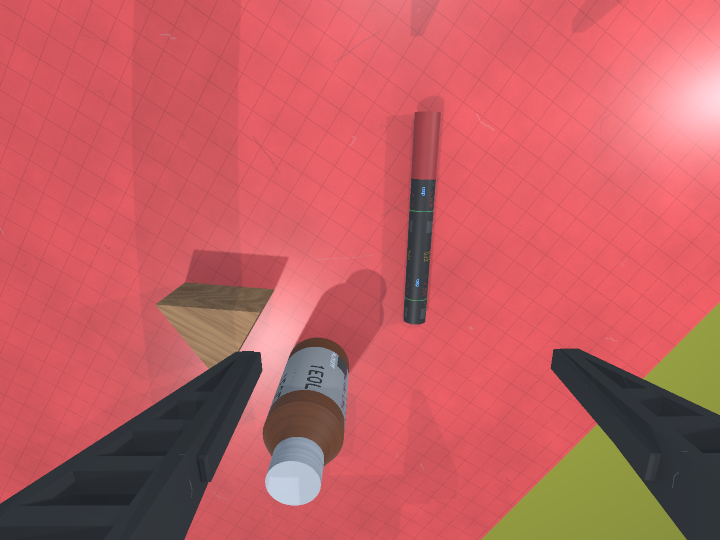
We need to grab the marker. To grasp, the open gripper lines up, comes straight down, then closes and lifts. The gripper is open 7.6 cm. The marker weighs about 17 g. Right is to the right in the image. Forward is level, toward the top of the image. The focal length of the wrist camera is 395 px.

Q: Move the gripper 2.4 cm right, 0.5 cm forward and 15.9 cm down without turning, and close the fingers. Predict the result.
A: The fingers miss it, and close on air.
